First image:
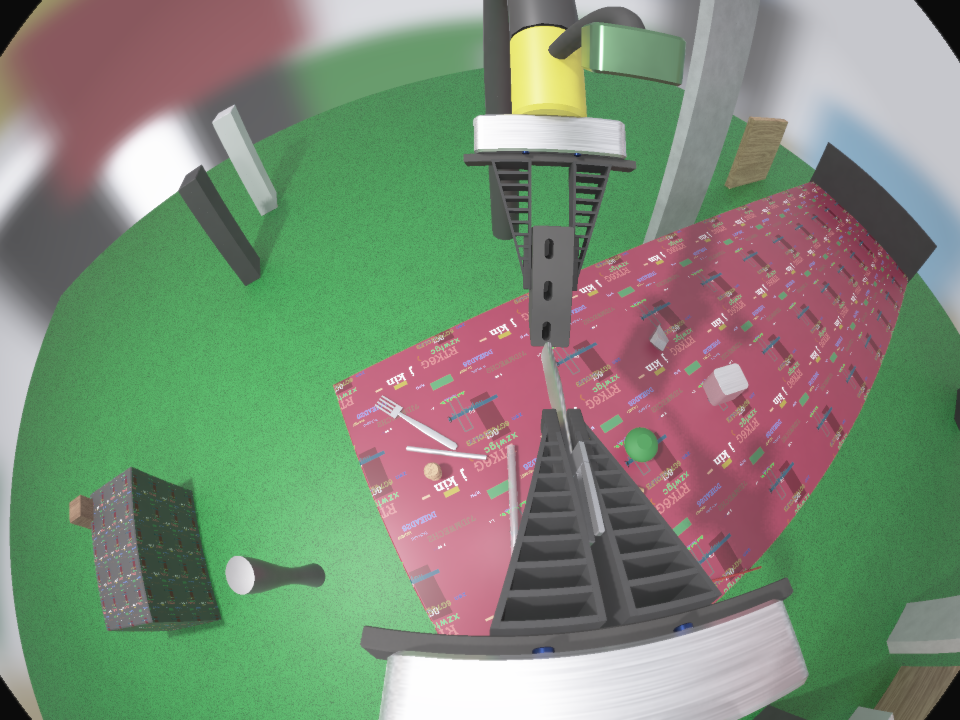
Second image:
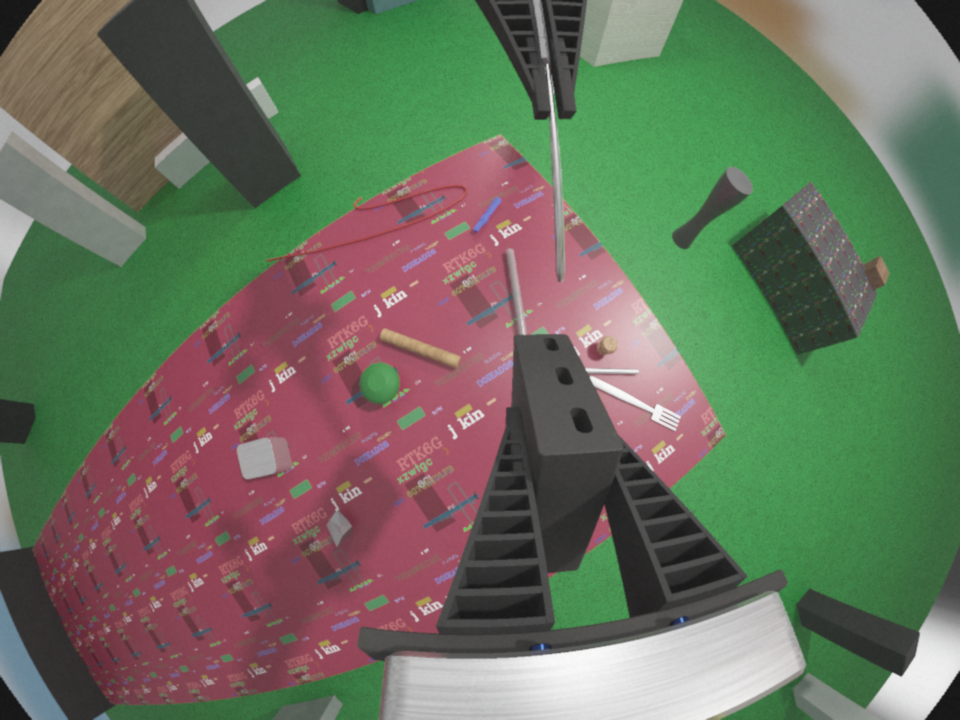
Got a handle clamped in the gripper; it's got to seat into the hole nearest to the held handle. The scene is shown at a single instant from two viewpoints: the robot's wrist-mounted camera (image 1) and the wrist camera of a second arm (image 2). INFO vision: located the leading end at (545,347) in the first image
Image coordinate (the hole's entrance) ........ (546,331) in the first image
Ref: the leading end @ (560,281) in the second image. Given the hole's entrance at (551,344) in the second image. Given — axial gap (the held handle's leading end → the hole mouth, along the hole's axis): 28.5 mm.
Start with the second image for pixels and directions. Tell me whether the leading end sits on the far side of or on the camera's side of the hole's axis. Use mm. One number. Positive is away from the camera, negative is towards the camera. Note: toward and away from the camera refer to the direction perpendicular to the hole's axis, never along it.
+2.3

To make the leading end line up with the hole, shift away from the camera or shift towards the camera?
towards

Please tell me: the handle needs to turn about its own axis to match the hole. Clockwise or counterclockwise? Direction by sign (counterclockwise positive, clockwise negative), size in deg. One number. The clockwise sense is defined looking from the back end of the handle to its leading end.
+18

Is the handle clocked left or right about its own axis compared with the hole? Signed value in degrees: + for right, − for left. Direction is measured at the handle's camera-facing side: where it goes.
-18

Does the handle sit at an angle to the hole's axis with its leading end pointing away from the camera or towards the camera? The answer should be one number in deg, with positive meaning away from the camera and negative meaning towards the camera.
-6

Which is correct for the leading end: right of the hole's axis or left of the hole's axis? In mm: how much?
right, 2.1 mm

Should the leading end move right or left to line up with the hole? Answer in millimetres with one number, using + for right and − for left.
-2.1

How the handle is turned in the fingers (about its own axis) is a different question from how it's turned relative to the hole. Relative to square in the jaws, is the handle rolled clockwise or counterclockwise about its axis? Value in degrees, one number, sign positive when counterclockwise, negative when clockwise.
-18

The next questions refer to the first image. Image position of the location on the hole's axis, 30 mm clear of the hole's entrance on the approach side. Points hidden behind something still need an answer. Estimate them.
(549,345)

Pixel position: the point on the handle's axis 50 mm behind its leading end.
(556,394)

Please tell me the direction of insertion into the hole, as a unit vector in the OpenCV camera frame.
[0.11, -0.36, 0.93]

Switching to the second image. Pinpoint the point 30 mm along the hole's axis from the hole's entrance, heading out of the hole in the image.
(555,278)

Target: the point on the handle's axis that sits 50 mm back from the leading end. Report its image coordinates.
(556,161)

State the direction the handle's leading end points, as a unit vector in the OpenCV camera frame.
[0.07, 0.92, 0.38]

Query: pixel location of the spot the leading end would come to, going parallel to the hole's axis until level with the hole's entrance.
(555,342)

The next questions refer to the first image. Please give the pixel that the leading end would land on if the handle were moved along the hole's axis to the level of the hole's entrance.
(542,333)

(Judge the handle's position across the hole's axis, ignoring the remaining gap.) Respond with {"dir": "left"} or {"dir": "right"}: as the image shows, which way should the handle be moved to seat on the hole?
{"dir": "right"}

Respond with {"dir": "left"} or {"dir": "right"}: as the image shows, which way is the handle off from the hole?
{"dir": "left"}

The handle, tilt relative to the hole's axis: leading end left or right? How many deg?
left, 1 degree
